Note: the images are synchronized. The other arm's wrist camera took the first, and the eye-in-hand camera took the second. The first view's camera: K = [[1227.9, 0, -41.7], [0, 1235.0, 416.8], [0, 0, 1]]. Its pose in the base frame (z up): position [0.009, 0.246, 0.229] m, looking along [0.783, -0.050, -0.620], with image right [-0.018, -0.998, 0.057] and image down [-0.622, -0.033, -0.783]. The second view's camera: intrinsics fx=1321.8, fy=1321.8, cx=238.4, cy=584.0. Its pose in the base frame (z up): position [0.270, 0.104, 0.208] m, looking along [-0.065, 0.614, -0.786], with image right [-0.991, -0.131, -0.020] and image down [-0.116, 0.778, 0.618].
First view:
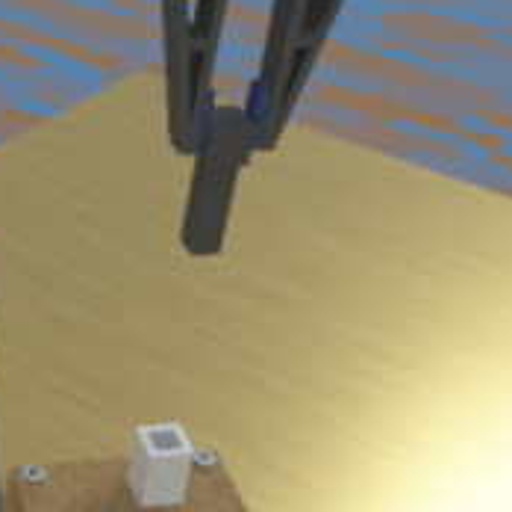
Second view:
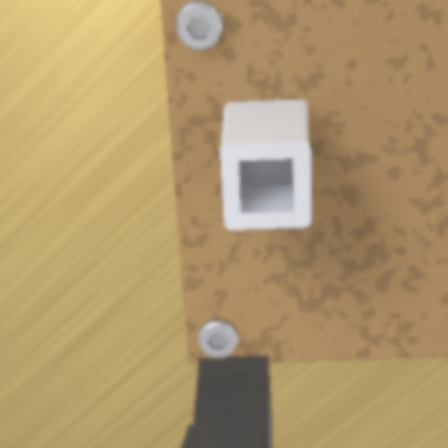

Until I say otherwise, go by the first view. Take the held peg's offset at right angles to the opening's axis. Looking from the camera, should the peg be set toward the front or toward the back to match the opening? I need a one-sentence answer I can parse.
It should be set toward the front.

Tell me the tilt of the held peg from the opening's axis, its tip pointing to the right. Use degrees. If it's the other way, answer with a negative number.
0

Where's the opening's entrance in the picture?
(165, 439)

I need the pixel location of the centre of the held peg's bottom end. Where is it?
(199, 248)

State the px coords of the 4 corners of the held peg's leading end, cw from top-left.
(181, 241), (207, 240), (217, 254), (191, 256)

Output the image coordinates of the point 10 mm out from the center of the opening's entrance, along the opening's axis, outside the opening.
(171, 410)

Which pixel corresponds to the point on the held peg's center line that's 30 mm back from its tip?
(223, 132)

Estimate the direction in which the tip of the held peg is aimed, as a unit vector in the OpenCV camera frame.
[-0.06, 0.78, 0.62]

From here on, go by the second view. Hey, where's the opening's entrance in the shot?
(266, 186)

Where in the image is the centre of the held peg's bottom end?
(236, 385)

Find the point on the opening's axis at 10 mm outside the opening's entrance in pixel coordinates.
(266, 214)

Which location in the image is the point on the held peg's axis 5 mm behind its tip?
(235, 409)

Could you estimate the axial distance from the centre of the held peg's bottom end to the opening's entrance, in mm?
56.9 mm

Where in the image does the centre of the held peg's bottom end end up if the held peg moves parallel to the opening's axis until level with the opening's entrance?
(245, 186)

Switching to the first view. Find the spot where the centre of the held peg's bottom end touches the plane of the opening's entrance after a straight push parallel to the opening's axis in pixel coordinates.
(161, 432)
